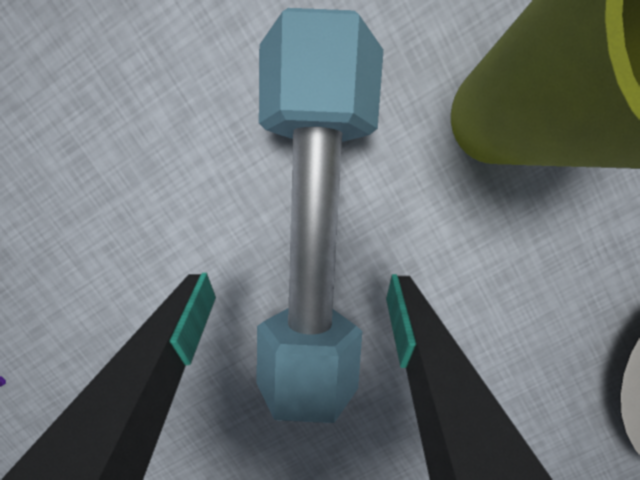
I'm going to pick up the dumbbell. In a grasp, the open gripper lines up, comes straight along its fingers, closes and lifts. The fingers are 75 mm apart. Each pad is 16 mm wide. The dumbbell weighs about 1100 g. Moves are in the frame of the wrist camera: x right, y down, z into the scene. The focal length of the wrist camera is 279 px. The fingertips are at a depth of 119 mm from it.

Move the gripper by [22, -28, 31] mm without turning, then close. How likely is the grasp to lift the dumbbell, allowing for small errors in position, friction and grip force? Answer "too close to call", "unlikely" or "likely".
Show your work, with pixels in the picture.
Open fingertips: [274, 224] and [414, 225]
Their height above the table: 20 mm
Way in: clear.
The fingers overlap it by 25 mm from their tips.
Width at the pads: 23 mm
Once gripped, the pads press on it head-on.
Weight: about 1100 g
Center of mass: [313, 233]
The pads can hold that.
Answer: likely
